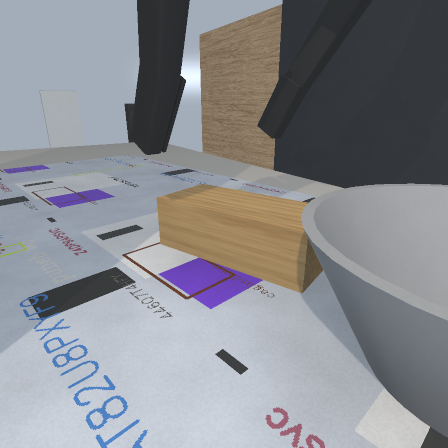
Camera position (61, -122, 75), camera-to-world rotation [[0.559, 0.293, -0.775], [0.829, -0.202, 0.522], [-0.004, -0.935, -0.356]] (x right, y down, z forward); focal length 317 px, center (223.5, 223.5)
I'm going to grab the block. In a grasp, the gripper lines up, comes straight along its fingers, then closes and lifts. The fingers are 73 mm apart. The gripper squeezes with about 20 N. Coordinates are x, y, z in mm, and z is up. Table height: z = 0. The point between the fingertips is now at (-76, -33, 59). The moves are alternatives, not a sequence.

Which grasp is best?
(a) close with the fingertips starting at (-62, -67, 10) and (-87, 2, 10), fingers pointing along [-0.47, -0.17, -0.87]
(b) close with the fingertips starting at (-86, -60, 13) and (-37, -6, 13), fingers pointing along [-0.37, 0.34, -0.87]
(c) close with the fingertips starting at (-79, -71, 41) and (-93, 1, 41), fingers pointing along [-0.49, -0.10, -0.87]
(a)

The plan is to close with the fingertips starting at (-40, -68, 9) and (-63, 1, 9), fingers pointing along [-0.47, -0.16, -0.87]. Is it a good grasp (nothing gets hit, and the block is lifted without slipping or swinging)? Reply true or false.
true

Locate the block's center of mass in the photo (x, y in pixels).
(242, 227)
